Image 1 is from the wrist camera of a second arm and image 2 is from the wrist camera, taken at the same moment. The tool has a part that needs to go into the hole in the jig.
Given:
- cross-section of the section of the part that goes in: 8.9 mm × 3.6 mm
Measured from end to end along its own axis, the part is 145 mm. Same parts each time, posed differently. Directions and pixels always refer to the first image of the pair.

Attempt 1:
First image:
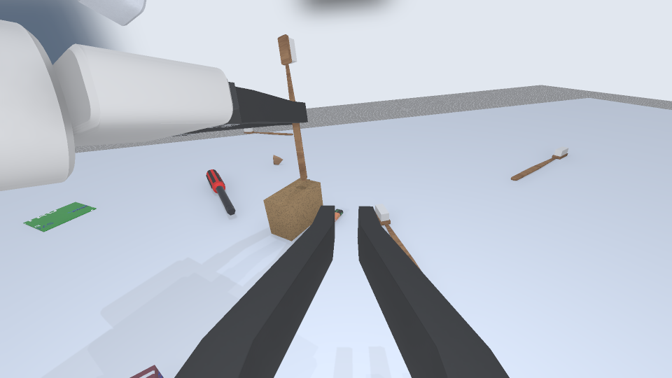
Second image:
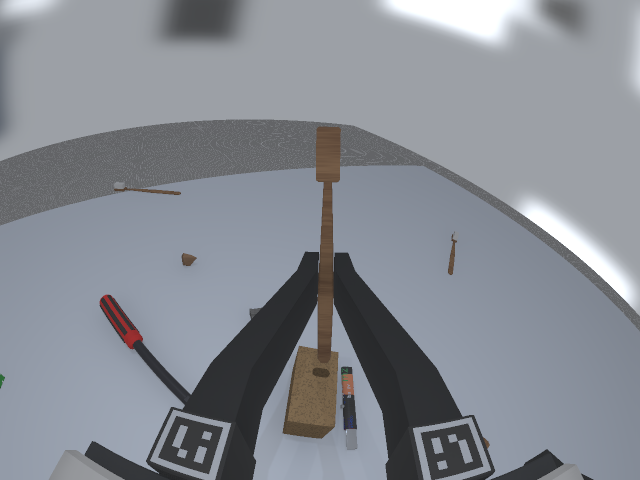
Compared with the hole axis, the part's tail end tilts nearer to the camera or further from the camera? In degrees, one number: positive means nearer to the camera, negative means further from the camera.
-17
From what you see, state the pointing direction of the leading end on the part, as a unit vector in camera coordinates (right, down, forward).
[0.12, 0.97, 0.20]

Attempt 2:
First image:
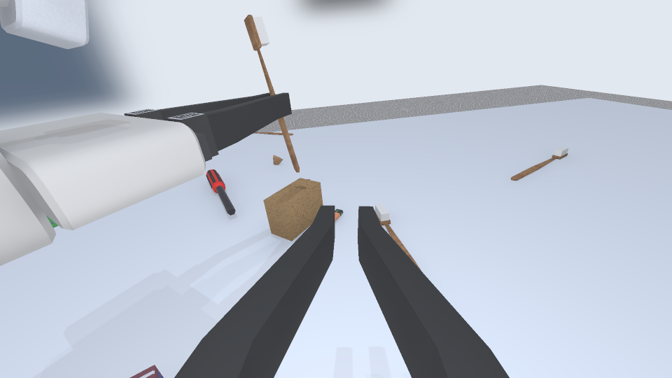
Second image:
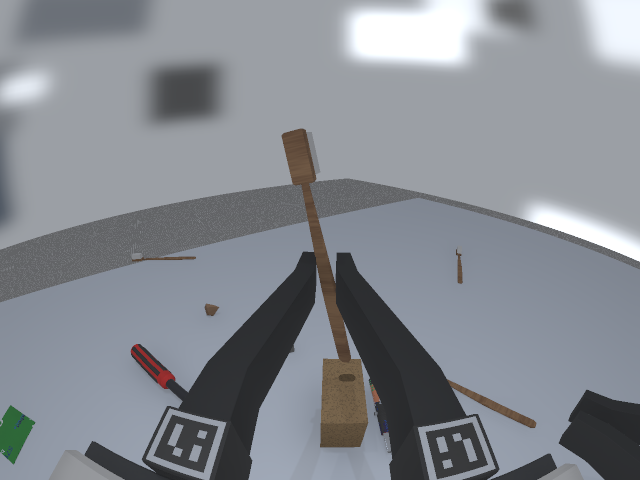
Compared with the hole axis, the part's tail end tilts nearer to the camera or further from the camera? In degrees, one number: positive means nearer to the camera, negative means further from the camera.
-9
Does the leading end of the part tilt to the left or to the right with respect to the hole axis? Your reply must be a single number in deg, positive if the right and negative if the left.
+9
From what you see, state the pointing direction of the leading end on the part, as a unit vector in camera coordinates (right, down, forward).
[0.25, 0.90, 0.35]

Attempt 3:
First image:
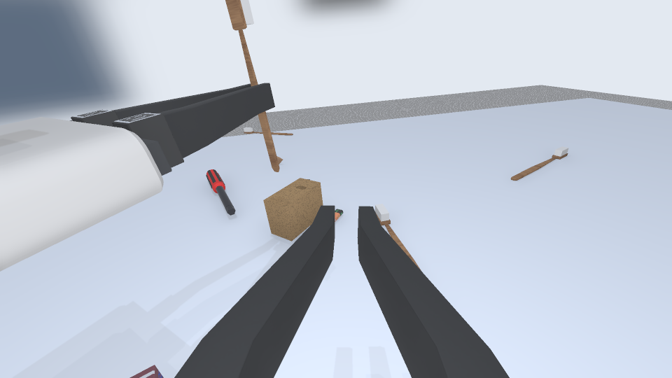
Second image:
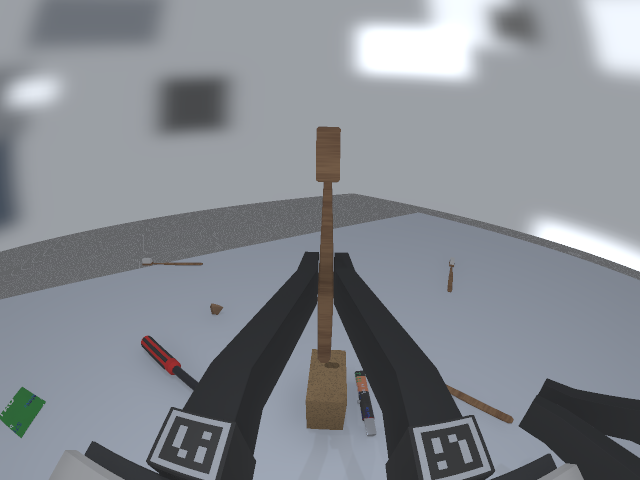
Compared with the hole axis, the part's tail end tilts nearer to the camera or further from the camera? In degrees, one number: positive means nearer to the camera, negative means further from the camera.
+2
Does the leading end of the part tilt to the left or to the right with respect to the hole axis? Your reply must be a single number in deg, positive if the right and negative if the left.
+3
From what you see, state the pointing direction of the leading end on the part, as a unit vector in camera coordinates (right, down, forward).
[0.11, 0.85, 0.51]

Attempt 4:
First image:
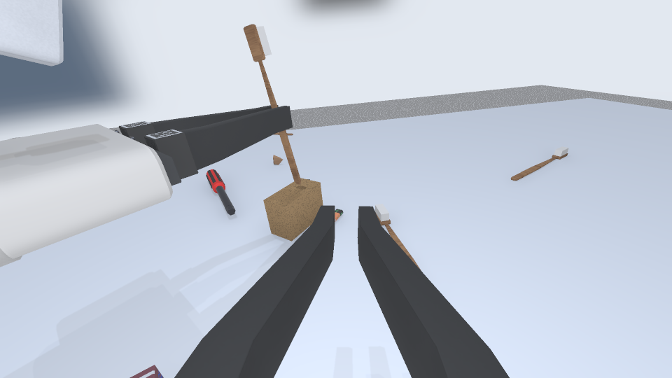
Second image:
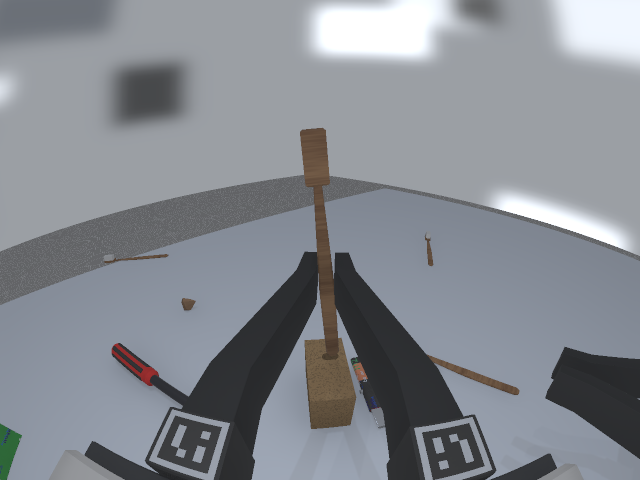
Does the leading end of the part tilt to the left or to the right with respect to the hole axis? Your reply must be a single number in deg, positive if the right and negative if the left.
+7
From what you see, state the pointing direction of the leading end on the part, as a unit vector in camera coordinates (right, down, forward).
[0.20, 0.86, 0.48]
